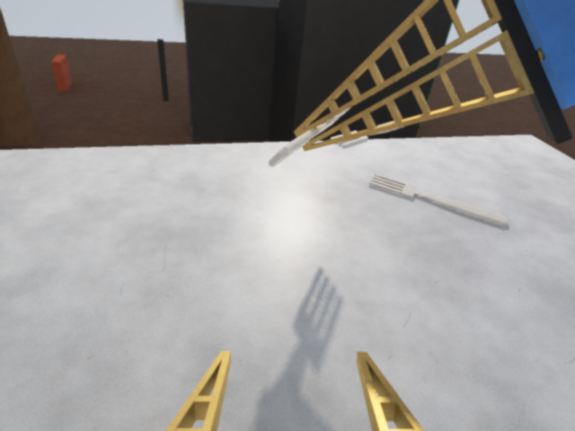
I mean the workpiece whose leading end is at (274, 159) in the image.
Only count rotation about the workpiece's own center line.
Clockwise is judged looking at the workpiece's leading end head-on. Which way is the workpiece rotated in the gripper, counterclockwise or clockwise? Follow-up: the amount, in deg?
counterclockwise, 11.4°

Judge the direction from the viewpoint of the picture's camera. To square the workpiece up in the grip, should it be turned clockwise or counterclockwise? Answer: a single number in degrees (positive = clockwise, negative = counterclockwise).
+11.4

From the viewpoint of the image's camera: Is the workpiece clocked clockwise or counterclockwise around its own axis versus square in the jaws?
counterclockwise

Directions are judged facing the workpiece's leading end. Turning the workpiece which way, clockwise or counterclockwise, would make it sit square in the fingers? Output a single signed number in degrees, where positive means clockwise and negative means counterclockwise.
+11.4
